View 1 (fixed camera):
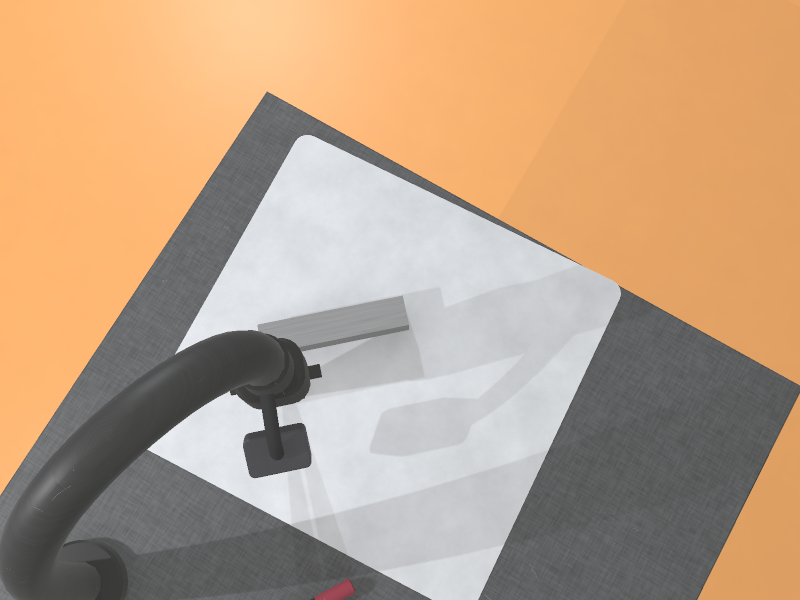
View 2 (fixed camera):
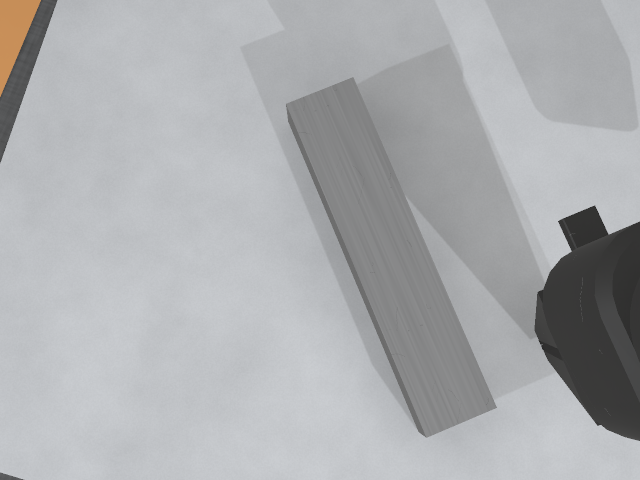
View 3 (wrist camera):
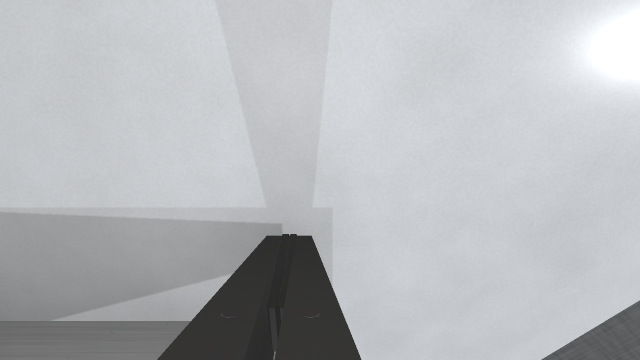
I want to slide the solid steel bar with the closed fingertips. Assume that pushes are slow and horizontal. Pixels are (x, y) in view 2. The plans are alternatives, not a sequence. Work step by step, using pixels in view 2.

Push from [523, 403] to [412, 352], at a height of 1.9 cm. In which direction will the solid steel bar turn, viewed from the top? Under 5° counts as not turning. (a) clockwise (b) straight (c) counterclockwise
Center of mass: [386, 255]
Looking along the push, its line passes 3.6 cm left of the center of mass.
Pushing on the left turns it clockwise.
Answer: a

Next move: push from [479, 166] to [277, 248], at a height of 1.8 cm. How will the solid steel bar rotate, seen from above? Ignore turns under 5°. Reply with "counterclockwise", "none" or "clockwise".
Center of mass: [386, 255]
Looking along the push, its line passes 2.2 cm right of the center of mass.
Pushing on the right turns it counterclockwise.
Answer: counterclockwise

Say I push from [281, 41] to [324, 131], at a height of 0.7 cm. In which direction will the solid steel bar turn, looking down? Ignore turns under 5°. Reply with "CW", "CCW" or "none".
Center of mass: [386, 255]
The line of the push goes through the center of mass.
That leaves almost no lever to turn it.
Answer: none

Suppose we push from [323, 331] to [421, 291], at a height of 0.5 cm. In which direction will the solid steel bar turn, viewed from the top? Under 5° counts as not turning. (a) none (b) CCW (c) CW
Center of mass: [386, 255]
Looking along the push, its line passes 2.1 cm right of the center of mass.
Pushing on the right turns it counterclockwise.
Answer: b

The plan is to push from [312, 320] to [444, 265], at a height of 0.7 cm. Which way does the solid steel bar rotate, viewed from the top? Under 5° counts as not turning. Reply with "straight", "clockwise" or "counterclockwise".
Center of mass: [386, 255]
Looking along the push, its line passes 1.4 cm right of the center of mass.
Pushing on the right turns it counterclockwise.
Answer: counterclockwise
